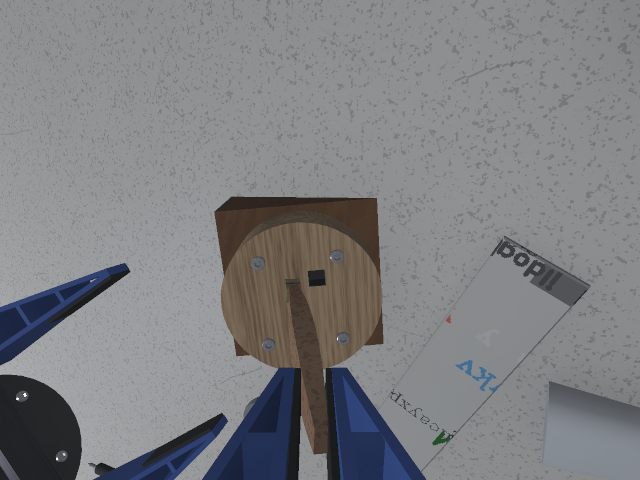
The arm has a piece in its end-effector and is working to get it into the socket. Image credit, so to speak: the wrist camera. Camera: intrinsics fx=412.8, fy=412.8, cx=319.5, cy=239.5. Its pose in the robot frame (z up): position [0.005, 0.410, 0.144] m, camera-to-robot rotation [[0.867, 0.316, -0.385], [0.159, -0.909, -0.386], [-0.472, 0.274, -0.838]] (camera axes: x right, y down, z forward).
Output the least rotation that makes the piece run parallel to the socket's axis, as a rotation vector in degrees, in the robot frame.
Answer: [1, -6, 0]

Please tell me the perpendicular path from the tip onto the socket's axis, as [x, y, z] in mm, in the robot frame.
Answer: [7.0, 2.0, -4.1]

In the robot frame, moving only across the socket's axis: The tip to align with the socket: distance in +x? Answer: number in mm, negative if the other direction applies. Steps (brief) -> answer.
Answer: Move right ≈ 8.3 mm, along [0.87, 0.11, -0.49]
Move away from the camera ≈ -1.2 mm, along [0.16, -0.99, 0.07]
x: 8.3 × 0.87 + -1.2 × 0.16 = 7.0 mm
Answer: 7.0

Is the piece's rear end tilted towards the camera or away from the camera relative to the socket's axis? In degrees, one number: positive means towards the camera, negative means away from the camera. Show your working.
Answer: If it were straight, the piece would be seen about 22° from end-on
It's seen about 22° from end-on
Its rear end leans 22 - 22 = 0°
Answer: 0

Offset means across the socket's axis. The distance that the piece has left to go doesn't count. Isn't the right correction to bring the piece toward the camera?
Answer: Yes

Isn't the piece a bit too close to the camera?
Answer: No

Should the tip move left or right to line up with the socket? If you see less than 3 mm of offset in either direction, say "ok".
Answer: Right

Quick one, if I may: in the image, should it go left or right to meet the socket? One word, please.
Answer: right

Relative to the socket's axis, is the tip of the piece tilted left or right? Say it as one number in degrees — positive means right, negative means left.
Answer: -6

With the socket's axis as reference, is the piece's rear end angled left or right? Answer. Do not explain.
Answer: Right
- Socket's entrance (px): (316, 278)
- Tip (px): (291, 285)
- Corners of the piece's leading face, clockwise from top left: (284, 278), (299, 278), (298, 291), (284, 291)
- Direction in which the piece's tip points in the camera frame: [-0.13, -0.26, 0.96]
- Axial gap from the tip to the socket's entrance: 4.5 mm
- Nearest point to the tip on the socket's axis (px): (317, 282)
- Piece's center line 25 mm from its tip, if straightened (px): (287, 319)
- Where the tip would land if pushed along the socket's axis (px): (292, 280)
